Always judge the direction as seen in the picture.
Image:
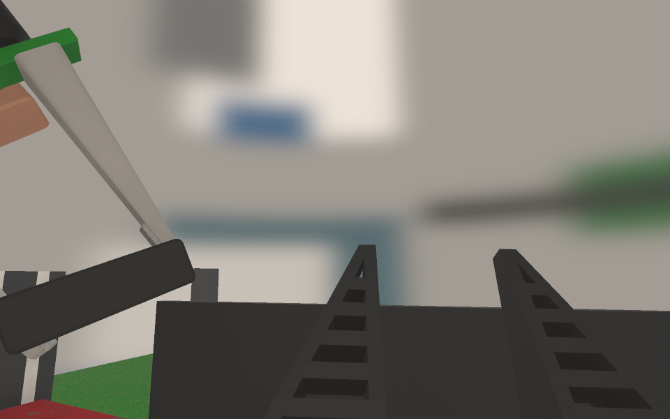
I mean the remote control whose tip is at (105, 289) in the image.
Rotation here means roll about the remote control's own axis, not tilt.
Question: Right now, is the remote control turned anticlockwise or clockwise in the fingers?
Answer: Clockwise
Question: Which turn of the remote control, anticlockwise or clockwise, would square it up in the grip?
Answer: Anticlockwise
